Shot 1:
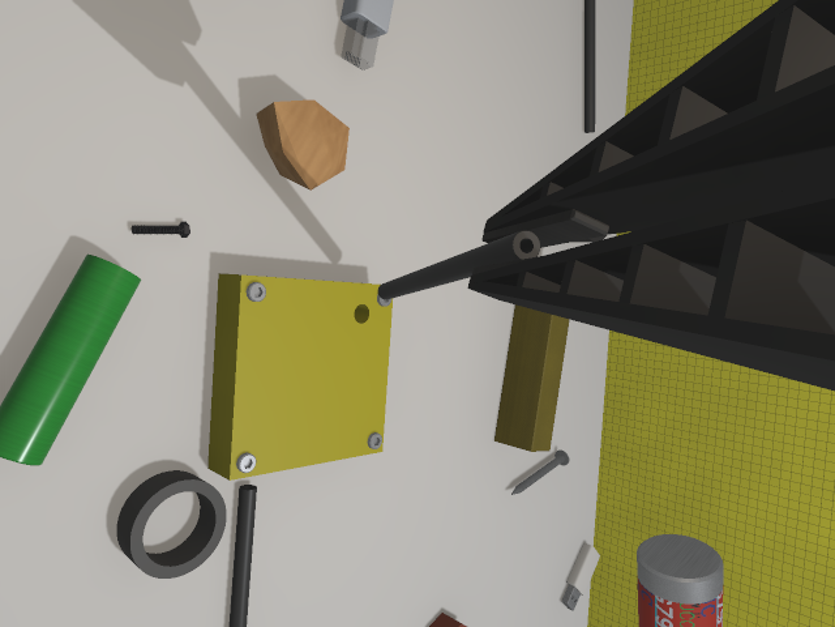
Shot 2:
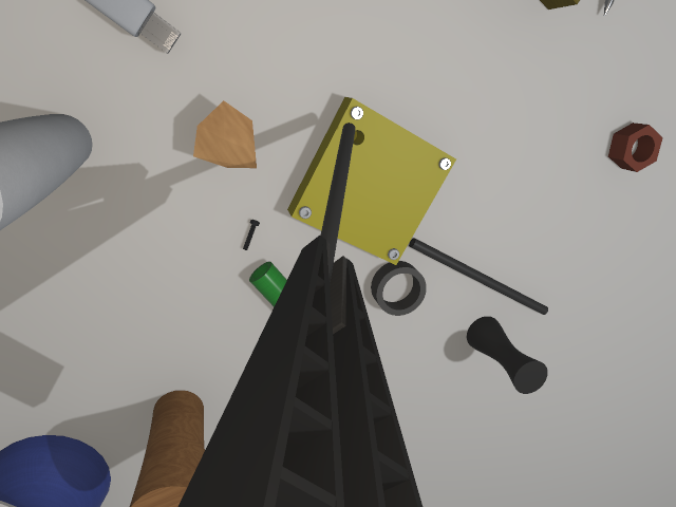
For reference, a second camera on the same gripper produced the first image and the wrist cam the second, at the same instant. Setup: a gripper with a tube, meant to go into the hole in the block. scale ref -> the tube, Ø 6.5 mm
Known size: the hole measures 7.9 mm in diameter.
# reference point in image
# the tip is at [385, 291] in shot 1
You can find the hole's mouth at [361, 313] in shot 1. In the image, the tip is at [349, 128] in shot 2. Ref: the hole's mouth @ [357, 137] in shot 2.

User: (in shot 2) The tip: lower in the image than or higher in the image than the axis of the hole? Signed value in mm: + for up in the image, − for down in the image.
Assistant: 2.6
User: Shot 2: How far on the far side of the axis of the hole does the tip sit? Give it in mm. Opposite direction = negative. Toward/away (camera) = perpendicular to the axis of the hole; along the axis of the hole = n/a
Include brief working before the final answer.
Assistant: Shot 2: tip at [349, 128], hole at [357, 137]
Shot 1: tip at [385, 291], hole at [361, 313]
Let g be the gap along the axis, d the offset away from shot 2's camera, and s the offset downward in shot 2
s ≈ -2.6 mm
In shot 2 it looks -5.6 mm out along the axis: 0.3 g + 0.95 d + 0.02 s = -5.6
In shot 1 it looks 8.0 mm out along the axis: 0.64 g + 0.14 d - 0.75 s = 8.0
Solving: g = 11.5 mm, d = -9.5 mm
Final answer: -9.5
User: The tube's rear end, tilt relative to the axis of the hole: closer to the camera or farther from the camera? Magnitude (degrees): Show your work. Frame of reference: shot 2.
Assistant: Tip at [349, 128]
50 mm back along its center line: [338, 183]
If it were straight, that would be at [380, 141]
The difference has a component of 17.9 px closer to the camera
At about 2.26 px/mm, that's 17.9 / 2.26 = 7.9 mm
Its rear end leans asin(7.9 / 50) = 9° that way, so its tip points farther from the camera
Final answer: Closer, 9 deg
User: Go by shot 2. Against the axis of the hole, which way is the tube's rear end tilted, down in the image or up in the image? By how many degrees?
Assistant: Down, 27 deg
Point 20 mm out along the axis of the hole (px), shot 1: [396, 318]
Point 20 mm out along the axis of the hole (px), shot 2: [368, 142]
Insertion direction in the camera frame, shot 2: [-0.24, -0.33, 0.91]
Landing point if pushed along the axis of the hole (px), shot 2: [343, 126]
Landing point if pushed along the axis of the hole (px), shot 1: [366, 289]
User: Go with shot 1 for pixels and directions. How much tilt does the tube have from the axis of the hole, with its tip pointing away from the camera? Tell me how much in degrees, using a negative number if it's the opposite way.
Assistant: 29
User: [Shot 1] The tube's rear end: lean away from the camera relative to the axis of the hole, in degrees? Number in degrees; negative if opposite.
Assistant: -29
